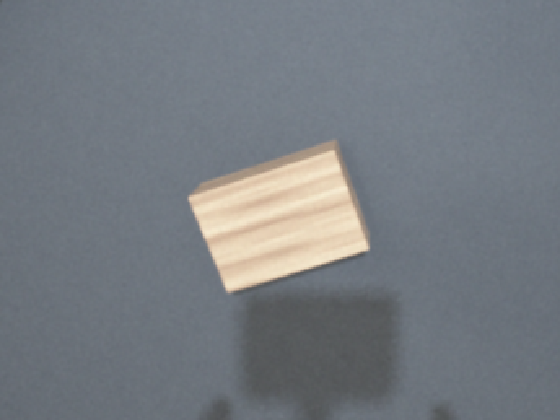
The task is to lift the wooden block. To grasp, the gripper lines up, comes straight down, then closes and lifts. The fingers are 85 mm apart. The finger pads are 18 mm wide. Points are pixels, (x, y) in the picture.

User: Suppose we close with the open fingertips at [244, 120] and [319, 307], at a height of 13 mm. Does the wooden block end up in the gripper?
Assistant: Yes.
